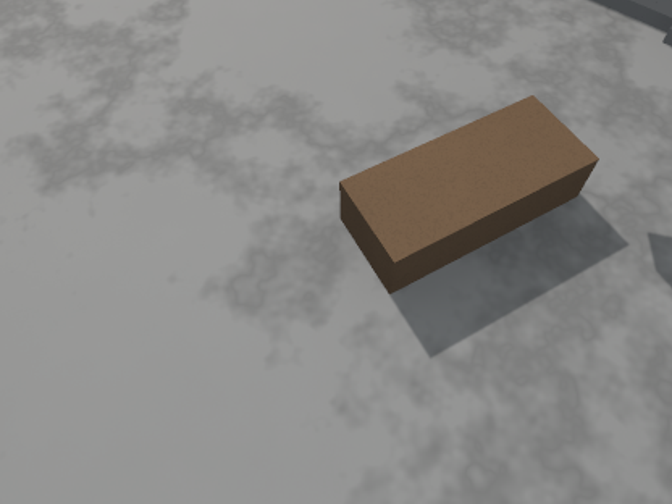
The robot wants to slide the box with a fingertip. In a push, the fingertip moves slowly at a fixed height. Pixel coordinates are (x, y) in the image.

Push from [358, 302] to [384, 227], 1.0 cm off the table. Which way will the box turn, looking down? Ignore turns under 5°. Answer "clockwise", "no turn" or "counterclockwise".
clockwise
